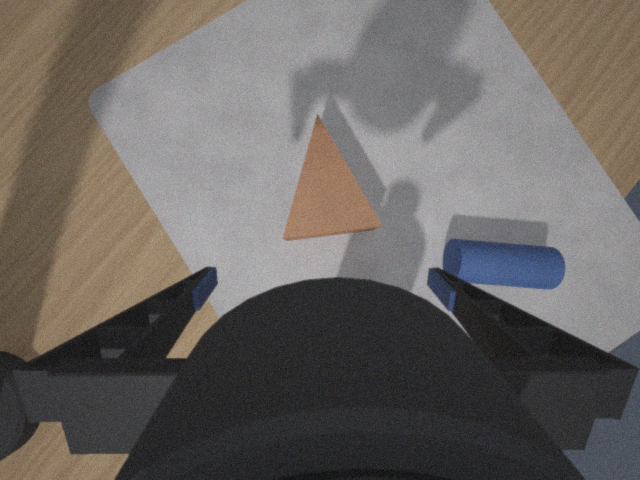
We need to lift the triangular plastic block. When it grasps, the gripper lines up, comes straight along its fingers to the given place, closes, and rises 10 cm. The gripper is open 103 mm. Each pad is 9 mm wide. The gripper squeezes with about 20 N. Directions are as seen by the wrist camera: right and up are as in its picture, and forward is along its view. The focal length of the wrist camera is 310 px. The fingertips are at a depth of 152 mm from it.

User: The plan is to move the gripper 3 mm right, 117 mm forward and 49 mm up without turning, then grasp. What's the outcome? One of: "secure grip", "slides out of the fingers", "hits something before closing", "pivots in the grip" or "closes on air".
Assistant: secure grip

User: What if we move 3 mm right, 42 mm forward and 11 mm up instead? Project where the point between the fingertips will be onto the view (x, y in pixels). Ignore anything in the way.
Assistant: (326, 249)

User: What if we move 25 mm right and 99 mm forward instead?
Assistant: (352, 261)

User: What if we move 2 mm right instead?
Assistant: (327, 275)

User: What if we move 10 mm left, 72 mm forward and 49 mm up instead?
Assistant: (308, 197)

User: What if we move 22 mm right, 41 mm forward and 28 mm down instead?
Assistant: (357, 313)

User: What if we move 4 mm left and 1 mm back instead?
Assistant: (315, 276)

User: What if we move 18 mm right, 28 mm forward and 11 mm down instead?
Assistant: (354, 288)
